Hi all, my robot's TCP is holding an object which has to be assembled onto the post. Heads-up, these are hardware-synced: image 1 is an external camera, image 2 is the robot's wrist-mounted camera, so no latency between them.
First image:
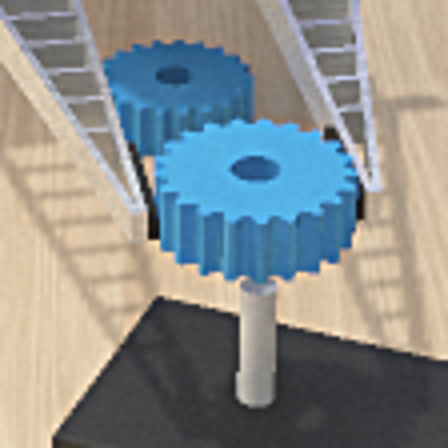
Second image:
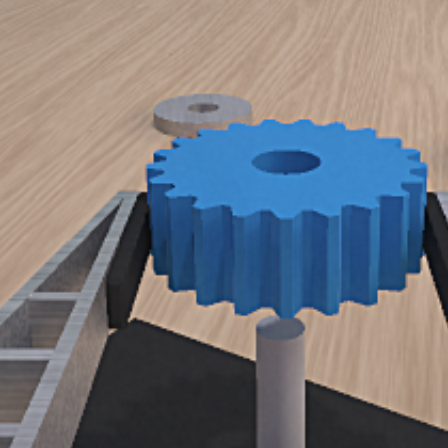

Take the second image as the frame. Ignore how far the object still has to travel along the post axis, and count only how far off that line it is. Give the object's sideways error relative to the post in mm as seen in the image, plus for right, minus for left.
+1 mm
